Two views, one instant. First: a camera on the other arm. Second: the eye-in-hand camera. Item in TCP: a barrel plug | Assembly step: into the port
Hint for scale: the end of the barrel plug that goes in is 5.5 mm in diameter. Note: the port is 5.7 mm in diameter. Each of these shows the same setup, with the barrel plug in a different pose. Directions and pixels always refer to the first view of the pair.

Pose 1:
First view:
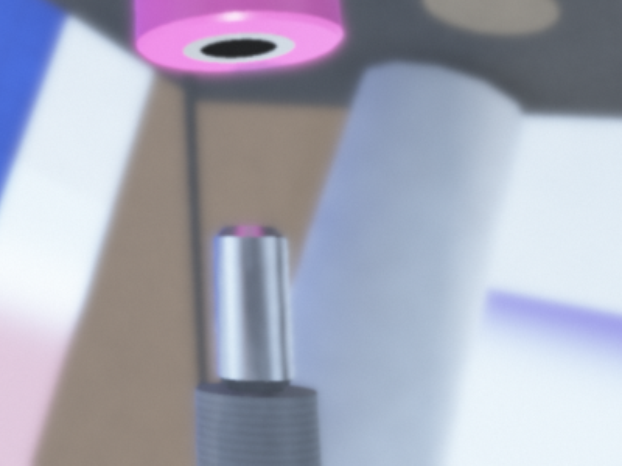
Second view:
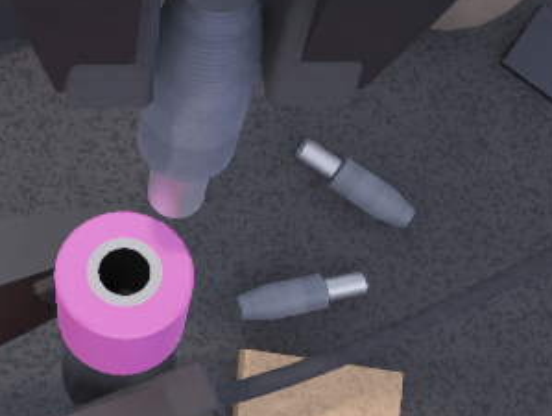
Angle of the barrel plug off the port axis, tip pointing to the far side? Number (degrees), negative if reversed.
0
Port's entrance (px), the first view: (238, 48)

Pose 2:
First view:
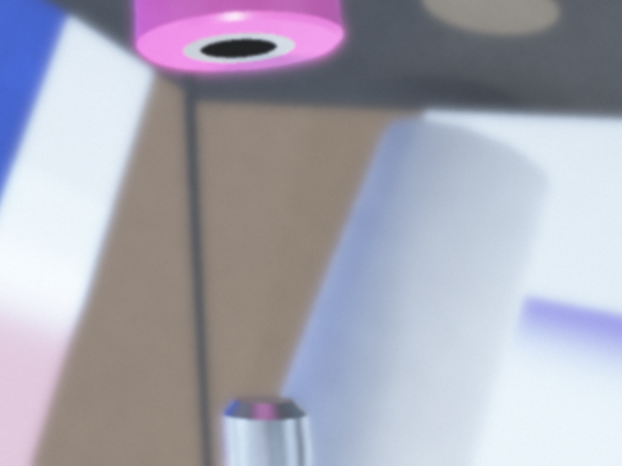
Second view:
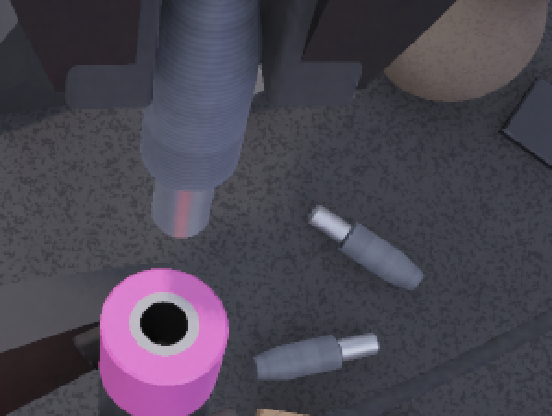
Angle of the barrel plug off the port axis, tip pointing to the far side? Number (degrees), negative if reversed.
0
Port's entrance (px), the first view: (238, 48)

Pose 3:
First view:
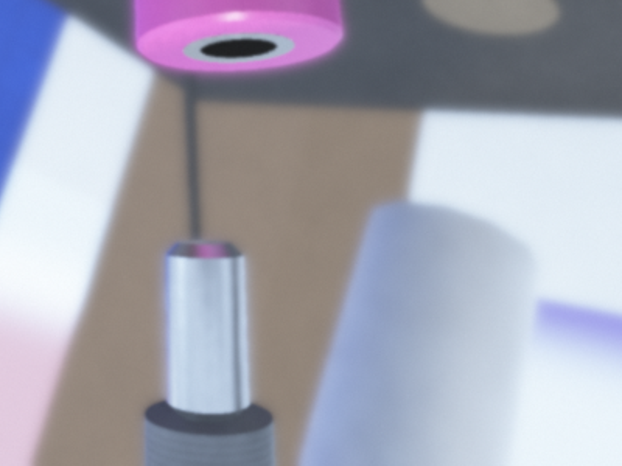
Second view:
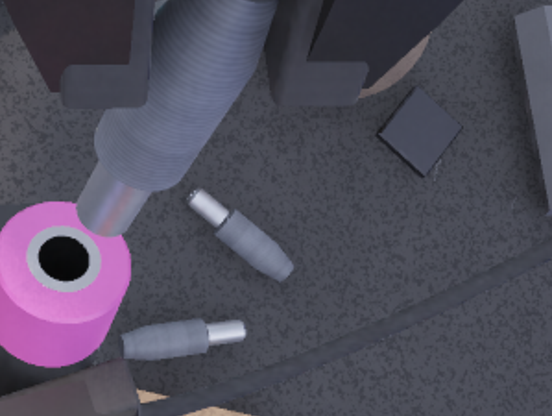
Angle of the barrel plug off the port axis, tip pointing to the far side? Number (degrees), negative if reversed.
-8
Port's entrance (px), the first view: (238, 48)

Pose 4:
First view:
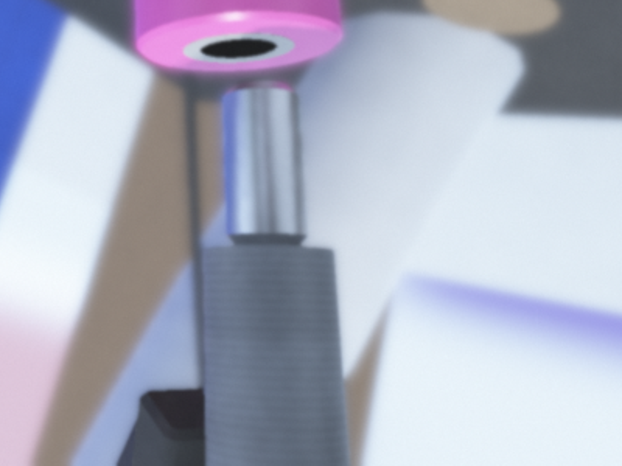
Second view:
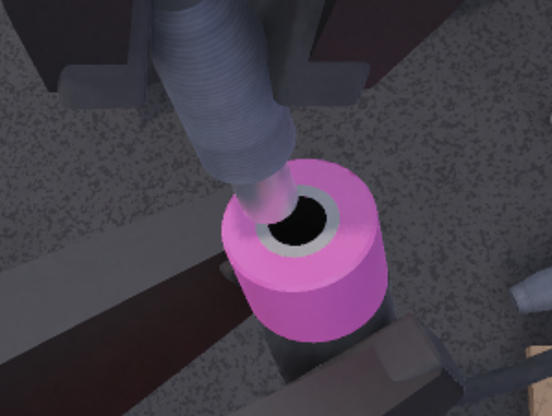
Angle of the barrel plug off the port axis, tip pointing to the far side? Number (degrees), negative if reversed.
+2
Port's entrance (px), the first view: (238, 48)

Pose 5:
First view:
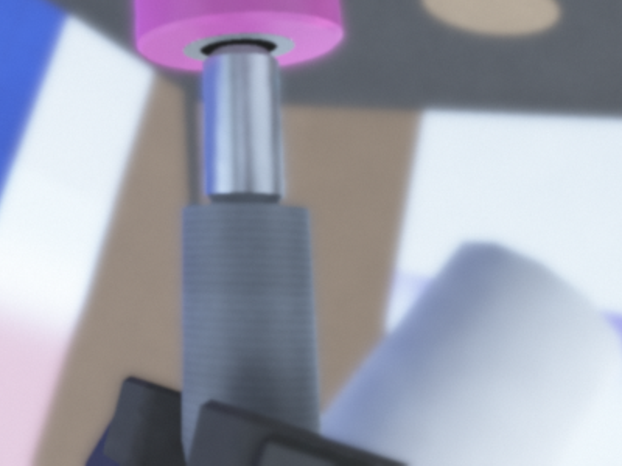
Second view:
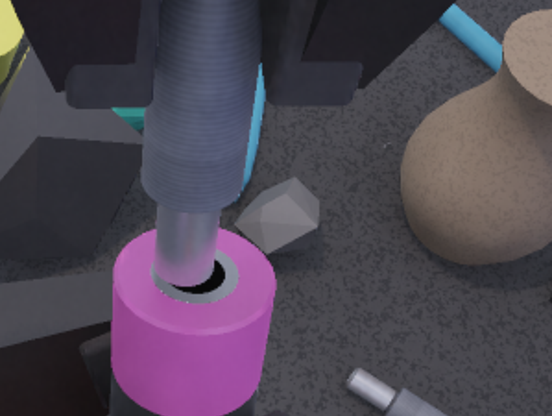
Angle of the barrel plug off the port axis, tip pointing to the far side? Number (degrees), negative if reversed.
+1
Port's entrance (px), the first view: (238, 48)
